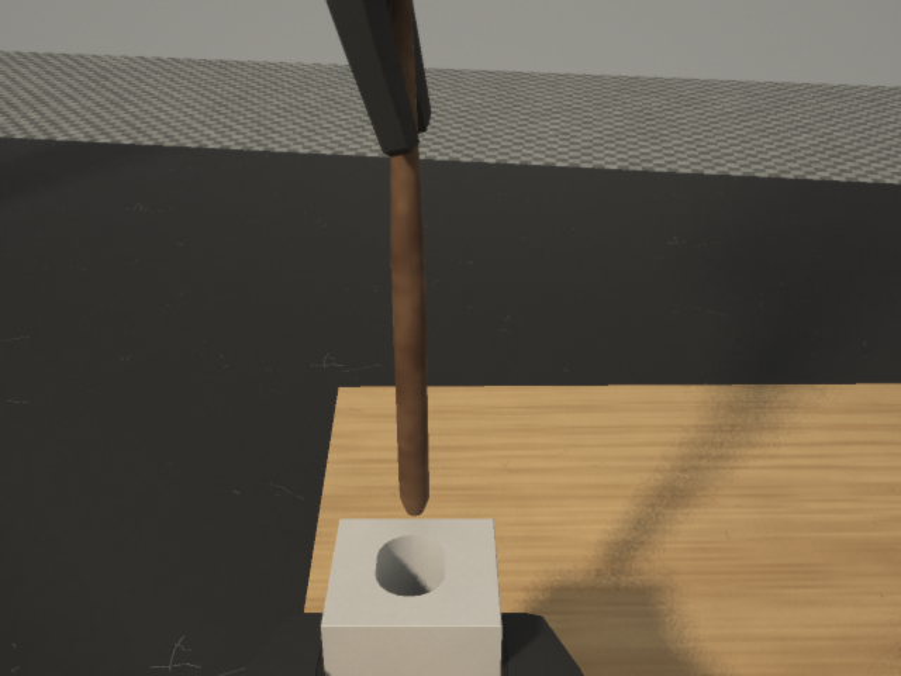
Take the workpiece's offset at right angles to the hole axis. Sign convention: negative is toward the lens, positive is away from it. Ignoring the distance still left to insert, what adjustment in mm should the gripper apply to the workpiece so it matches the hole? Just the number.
-15.6
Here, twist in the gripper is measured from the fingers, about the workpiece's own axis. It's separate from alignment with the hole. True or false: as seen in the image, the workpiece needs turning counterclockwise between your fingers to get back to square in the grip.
False
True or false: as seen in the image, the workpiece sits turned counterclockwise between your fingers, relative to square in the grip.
True
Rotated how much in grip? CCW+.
+13°
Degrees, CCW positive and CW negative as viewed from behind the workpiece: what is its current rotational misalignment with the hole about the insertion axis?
6°
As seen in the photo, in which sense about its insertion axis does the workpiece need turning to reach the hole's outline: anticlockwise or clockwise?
clockwise
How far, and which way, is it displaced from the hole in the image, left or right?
1.0 mm right
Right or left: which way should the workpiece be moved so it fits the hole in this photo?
left
